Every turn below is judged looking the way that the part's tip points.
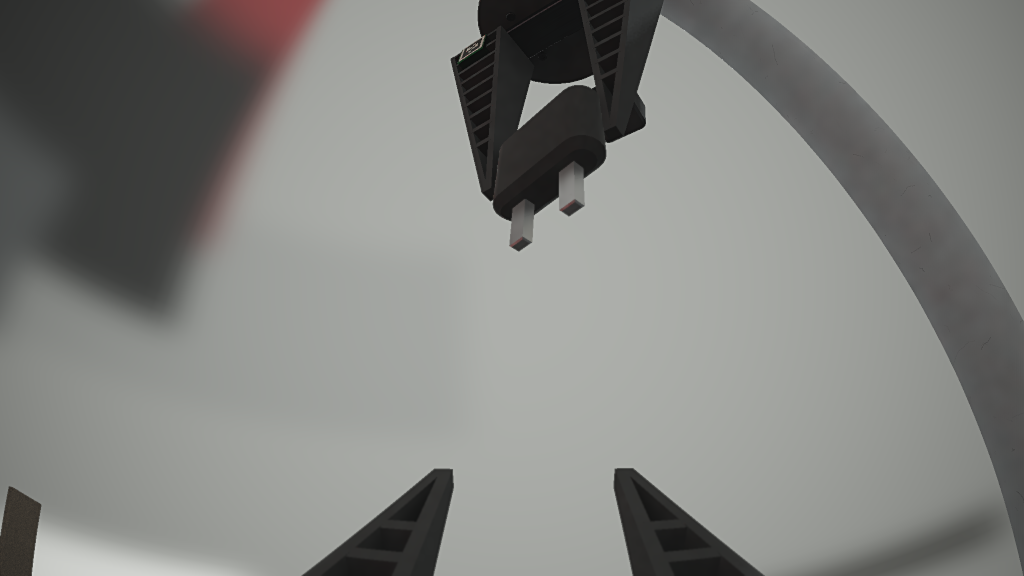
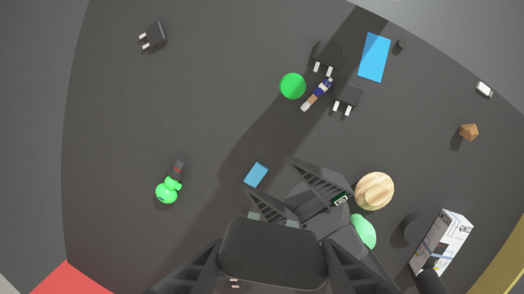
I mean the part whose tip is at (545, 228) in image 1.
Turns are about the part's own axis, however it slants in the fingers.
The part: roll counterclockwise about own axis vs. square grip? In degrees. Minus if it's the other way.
-13.3
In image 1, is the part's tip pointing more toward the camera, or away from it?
Toward
